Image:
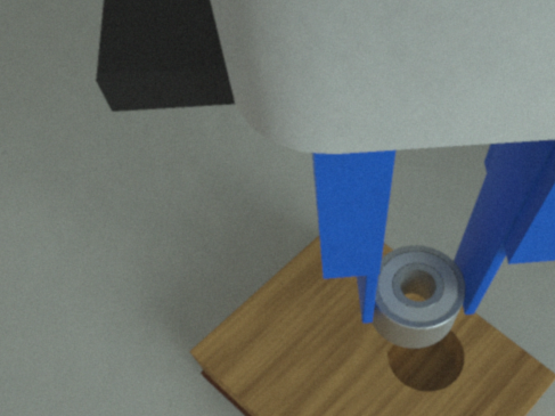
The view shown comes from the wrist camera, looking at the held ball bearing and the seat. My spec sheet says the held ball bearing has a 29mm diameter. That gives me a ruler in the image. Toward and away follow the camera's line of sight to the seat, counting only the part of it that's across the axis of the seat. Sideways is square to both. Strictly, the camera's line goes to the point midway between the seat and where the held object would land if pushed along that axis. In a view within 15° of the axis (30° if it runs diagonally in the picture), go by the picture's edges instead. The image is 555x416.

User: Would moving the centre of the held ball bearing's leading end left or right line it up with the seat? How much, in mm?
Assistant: 10.3 mm right
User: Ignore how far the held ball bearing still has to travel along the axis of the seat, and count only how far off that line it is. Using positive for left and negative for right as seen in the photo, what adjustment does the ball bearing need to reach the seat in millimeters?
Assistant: -10.3 mm
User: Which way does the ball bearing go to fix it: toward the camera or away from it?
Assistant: Toward the camera, 0.9 mm.
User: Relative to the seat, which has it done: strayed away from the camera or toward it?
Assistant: away
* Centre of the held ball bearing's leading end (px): (411, 308)
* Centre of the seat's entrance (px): (426, 355)
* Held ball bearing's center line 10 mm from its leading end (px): (416, 292)
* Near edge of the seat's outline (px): (414, 389)
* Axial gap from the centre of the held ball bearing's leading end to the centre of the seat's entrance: 29.4 mm
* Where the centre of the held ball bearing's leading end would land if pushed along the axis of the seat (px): (401, 344)
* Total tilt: 0°
